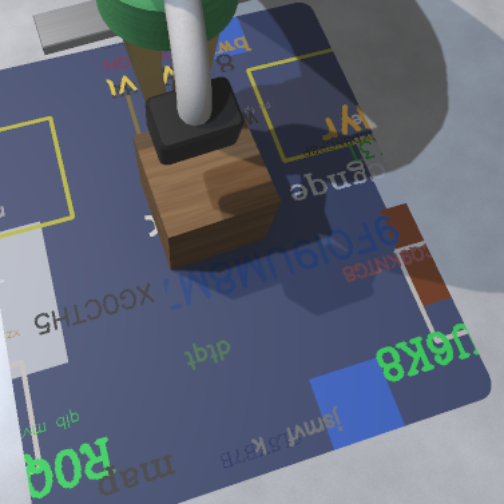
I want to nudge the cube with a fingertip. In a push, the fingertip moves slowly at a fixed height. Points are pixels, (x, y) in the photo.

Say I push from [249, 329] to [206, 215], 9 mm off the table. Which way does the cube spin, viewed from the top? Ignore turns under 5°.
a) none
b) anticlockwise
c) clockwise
a
